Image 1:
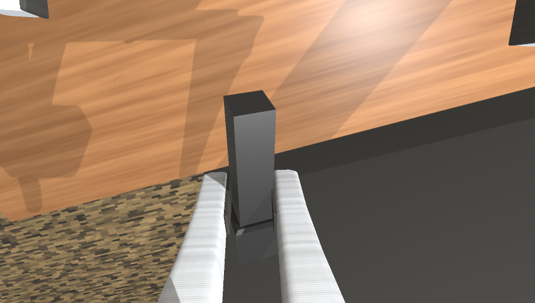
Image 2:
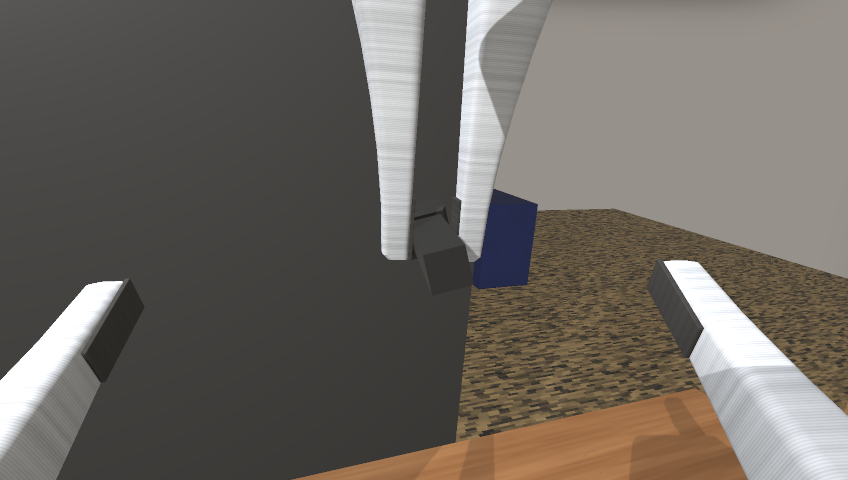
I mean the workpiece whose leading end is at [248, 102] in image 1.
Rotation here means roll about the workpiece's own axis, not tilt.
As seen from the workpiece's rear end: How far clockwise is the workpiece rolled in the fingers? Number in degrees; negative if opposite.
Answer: 17

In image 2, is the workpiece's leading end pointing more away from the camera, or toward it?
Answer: Toward

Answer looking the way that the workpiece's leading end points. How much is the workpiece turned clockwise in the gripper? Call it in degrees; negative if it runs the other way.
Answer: 17

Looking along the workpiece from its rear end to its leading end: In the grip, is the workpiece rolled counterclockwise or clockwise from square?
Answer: Clockwise

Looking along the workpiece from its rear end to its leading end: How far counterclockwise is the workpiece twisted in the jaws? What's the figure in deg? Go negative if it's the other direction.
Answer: -17
